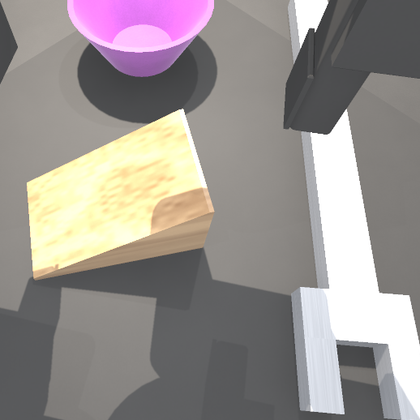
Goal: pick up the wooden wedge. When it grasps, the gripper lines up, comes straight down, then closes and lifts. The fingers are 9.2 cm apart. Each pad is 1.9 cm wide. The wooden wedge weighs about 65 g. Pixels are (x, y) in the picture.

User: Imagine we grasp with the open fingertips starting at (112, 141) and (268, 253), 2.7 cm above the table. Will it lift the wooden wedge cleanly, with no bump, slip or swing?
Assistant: No
